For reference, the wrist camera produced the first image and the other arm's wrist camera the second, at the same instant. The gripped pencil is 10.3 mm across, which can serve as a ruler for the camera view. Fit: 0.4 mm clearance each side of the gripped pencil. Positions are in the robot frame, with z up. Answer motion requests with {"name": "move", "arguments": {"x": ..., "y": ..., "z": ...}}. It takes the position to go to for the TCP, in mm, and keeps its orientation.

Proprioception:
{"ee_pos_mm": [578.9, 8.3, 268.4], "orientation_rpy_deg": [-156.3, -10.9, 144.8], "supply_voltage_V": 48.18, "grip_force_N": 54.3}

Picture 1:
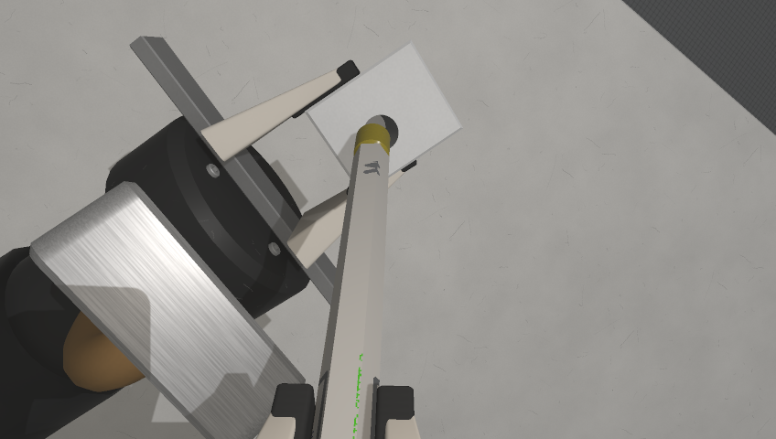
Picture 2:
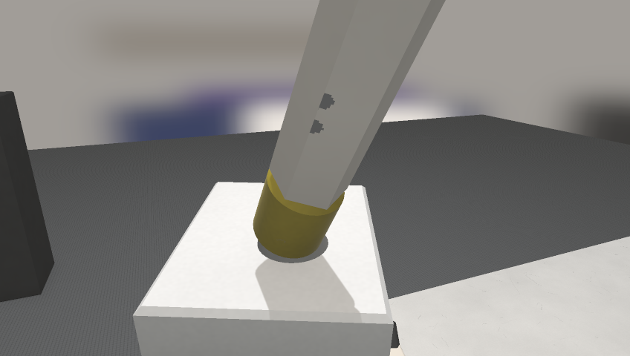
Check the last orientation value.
[-156.3, -10.9, 144.8]
